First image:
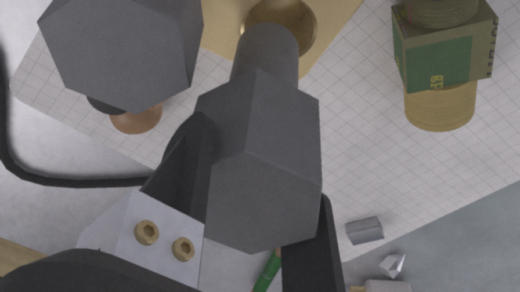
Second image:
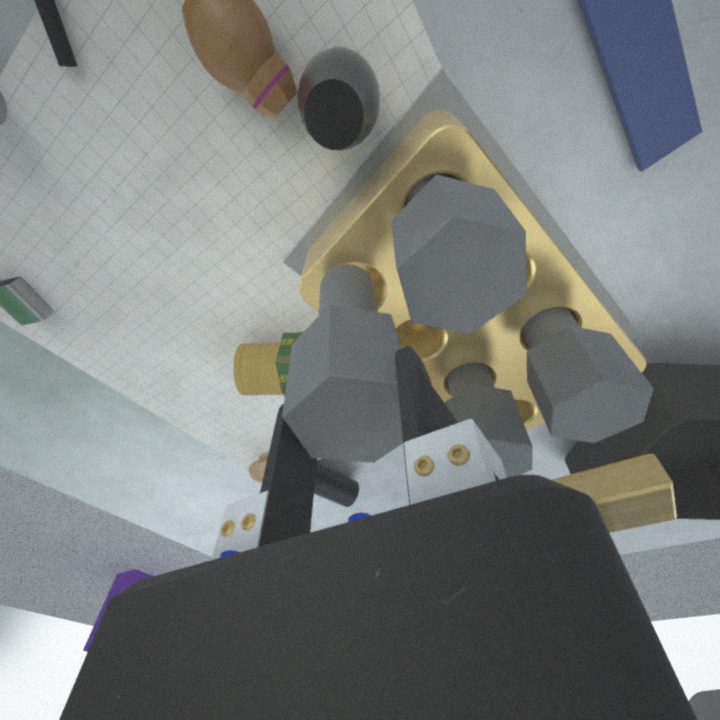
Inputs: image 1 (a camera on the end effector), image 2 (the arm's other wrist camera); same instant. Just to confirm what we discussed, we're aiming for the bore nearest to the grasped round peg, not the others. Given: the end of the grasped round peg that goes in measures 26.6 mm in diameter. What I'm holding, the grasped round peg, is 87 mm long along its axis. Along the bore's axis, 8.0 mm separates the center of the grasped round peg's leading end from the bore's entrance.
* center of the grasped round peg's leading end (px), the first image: [267, 51]
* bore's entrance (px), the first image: [279, 31]
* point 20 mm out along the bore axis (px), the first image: [279, 57]
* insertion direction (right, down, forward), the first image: [0.02, -0.72, 0.70]
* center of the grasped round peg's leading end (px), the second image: [346, 289]
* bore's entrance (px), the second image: [355, 291]
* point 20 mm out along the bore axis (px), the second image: [354, 313]
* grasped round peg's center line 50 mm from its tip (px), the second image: [350, 352]
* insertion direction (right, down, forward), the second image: [0.01, -0.69, 0.73]
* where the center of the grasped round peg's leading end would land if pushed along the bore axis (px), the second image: [347, 281]
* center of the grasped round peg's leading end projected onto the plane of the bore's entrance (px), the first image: [267, 41]

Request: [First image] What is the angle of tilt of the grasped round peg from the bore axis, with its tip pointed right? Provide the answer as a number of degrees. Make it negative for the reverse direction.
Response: 3

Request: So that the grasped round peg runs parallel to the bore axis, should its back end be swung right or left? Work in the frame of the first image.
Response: right

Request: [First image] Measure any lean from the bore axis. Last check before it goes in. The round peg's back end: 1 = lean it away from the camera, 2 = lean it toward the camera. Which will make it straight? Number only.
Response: 1

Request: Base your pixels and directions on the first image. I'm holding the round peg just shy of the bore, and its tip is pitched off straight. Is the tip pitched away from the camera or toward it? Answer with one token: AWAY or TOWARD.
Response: AWAY

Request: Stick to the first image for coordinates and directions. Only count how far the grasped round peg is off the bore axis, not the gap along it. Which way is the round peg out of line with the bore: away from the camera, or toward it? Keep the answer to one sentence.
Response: It is out of line away from the camera.

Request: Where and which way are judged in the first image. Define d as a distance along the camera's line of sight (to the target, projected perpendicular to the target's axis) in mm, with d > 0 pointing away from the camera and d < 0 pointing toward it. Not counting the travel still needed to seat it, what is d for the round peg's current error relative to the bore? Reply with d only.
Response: 5
